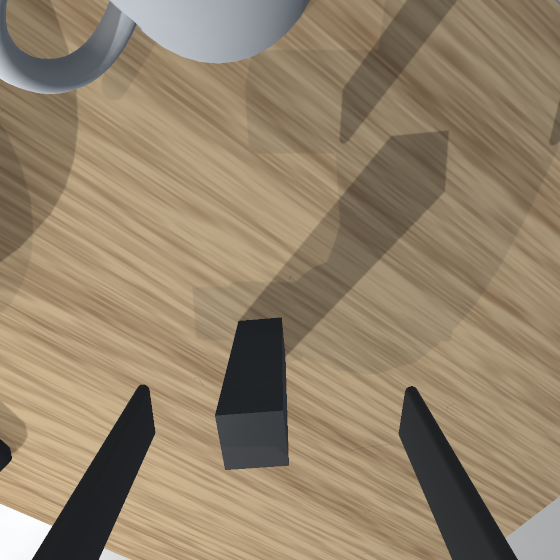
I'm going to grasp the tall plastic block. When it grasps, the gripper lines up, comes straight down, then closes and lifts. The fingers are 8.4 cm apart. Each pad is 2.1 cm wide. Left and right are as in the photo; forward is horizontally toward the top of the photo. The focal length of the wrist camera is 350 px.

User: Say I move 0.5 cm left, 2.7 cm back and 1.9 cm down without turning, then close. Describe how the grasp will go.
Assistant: It's held firmly, and lifts cleanly.

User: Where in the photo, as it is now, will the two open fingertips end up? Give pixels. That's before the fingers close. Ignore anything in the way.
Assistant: [163, 433] and [366, 434]

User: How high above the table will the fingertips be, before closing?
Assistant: 5.8 cm

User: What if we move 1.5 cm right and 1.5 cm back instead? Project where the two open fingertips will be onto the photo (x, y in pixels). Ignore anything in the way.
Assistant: [202, 444] and [440, 445]

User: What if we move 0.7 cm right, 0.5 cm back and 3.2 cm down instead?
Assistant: [195, 369] and [391, 370]

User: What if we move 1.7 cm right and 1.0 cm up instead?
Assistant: [195, 432] and [465, 434]

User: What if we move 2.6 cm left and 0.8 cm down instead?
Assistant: [89, 394] and [322, 396]

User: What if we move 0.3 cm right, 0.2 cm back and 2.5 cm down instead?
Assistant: [181, 372] and [387, 374]
